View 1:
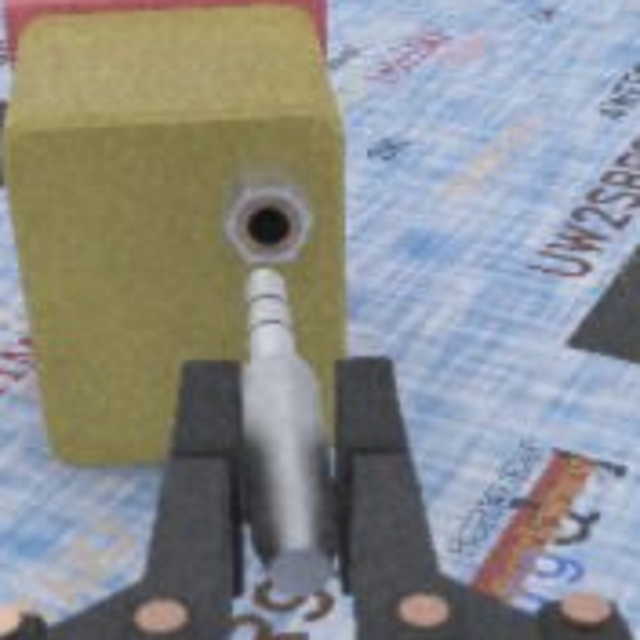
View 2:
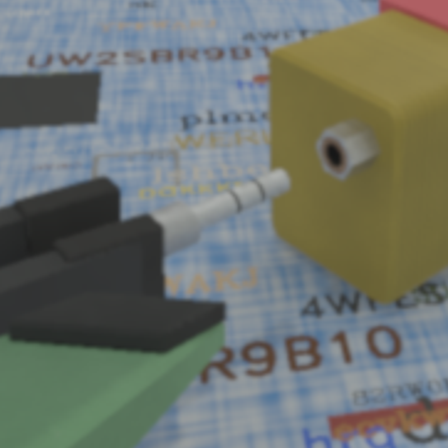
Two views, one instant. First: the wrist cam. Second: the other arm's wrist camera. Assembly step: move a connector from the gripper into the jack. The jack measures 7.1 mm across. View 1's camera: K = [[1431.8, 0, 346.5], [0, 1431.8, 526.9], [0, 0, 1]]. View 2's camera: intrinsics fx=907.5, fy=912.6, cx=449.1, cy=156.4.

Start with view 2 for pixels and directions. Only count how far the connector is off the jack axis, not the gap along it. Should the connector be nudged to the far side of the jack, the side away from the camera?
No
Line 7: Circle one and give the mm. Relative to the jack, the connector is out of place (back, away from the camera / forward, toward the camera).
Back, away from the camera, 2.8 mm
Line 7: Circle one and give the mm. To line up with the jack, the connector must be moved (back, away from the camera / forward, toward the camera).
Forward, toward the camera, 2.8 mm
